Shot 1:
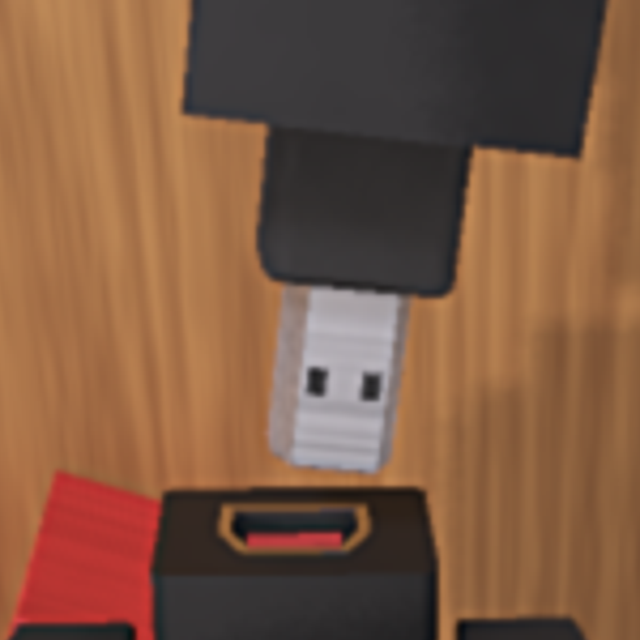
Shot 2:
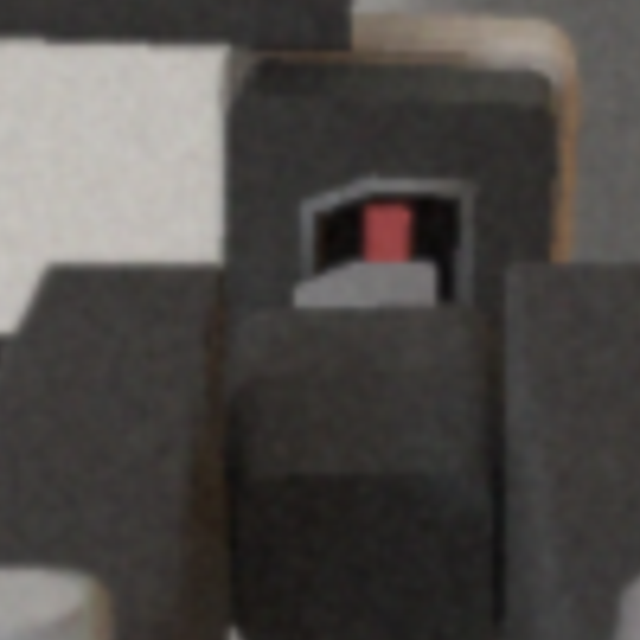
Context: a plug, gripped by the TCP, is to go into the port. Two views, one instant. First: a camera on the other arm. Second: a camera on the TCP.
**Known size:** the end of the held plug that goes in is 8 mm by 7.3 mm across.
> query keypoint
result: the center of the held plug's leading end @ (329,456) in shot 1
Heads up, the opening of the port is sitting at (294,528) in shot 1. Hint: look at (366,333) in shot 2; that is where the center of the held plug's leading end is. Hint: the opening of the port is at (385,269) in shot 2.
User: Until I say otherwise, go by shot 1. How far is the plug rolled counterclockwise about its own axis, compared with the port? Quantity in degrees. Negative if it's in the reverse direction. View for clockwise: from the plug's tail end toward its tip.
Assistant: 3
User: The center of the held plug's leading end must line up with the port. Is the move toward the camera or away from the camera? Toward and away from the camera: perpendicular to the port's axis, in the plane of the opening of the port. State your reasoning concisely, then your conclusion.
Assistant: Shot 1: tip at (329,456), port at (294,528)
Shot 2: tip at (366,333), port at (385,269)
Let g be the gap along the axis, d the offset away from shot 1's camera, and s the offset to the right in shot 1
s ≈ 2.4 mm
In shot 1 it looks 4.7 mm out along the axis: 0.94 g + 0.33 d = 4.7
In shot 2 it looks -0.5 mm across the axis (right is positive): 0.99 d + 0.13 s = -0.5
Solving: g = 5.3 mm, d = -0.8 mm
Final answer: away
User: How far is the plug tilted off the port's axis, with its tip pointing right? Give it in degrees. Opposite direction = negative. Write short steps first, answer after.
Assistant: Tip at (329,456)
10 mm back along its center line: (347,305)
If it were straight, that would be at (329,306)
The difference has a component of 18.3 px right
At about 15.52 px/mm, that's 18.3 / 15.52 = 1.2 mm
Its tail end leans asin(1.2 / 10) = 7° that way, so its tip points left
Final answer: -7
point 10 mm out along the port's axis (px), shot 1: (293,384)
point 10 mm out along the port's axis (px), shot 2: (378,310)
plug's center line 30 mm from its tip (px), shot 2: (366,566)
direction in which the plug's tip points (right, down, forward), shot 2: [-0.01, -0.40, 0.92]
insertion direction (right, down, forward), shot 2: [0.04, -0.29, 0.96]
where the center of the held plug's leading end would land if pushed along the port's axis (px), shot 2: (370,310)
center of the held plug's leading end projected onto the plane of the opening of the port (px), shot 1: (329,532)
